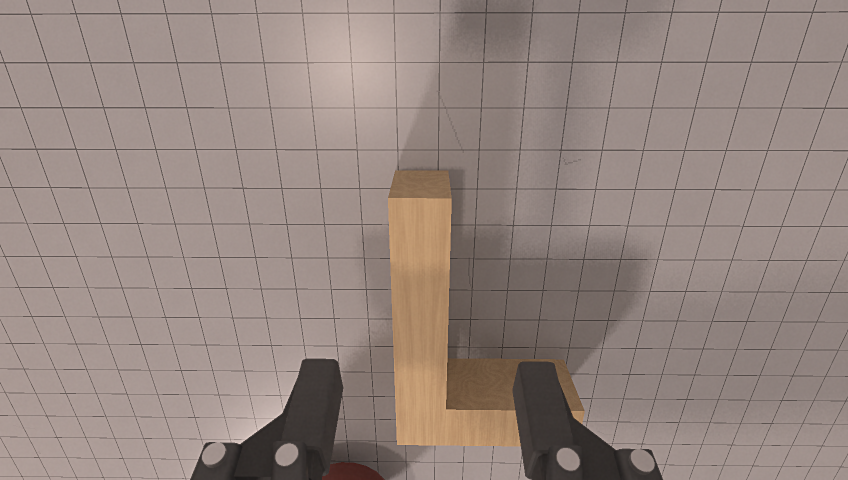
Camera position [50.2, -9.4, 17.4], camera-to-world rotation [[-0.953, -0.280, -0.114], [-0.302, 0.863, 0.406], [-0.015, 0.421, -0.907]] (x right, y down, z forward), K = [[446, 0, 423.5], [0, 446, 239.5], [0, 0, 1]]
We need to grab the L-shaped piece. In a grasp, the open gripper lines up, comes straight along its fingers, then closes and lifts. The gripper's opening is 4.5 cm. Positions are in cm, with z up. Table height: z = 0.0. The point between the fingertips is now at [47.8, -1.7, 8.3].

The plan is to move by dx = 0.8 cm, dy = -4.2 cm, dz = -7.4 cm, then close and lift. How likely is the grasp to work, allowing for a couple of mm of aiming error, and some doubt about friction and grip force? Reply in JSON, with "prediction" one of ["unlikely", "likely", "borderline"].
{"prediction": "borderline"}

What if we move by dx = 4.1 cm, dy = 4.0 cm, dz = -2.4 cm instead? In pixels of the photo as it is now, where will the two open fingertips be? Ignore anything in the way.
[209, 381] and [343, 383]

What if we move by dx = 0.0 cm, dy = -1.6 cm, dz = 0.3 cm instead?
[352, 332] and [542, 334]

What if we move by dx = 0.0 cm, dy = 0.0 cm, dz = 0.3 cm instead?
[338, 382] and [517, 385]

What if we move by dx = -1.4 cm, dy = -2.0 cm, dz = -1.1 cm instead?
[415, 304] and [584, 306]

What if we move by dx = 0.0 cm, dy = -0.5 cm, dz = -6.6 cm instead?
[375, 246] and [491, 247]

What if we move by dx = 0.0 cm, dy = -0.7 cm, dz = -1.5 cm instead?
[356, 319] and [515, 321]

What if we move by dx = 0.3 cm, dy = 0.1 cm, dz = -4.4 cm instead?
[356, 286] and [485, 287]

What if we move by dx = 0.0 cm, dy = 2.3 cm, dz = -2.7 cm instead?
[340, 367] and [474, 369]
